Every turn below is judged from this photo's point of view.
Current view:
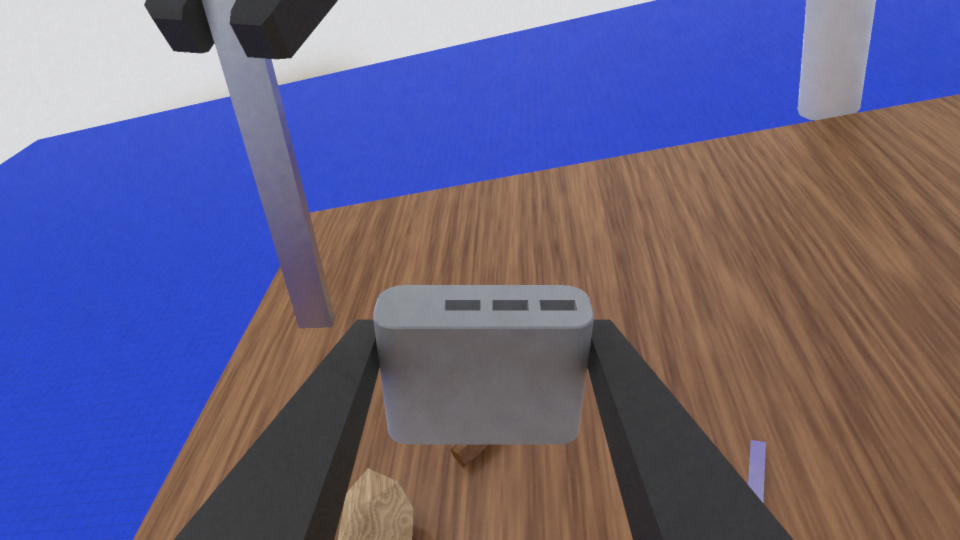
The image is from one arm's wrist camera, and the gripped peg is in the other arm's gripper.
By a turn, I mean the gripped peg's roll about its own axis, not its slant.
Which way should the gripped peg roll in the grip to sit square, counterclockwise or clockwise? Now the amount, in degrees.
clockwise, 11°

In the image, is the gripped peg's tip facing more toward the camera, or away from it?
away
